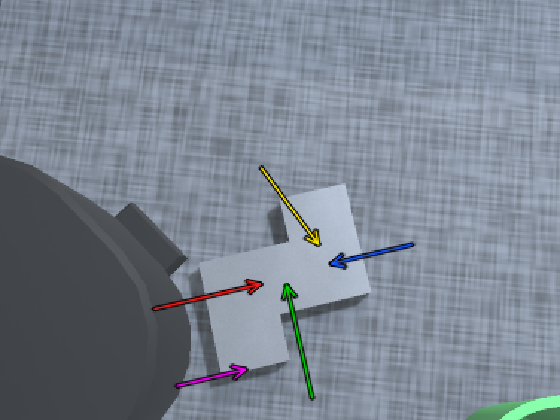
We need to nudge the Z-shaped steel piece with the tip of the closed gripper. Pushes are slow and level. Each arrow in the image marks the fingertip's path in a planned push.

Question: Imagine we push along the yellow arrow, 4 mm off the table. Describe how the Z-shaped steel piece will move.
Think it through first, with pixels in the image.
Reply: The push goes from (261, 167) to (318, 244).
In the image, it goes mostly down.
The center of mass is at (285, 278).
The push's line passes right of the center of mass.
Pushing down, right of the center of mass, turns it clockwise.
Answer: It slides, and turns clockwise by about 25° (seen from above).
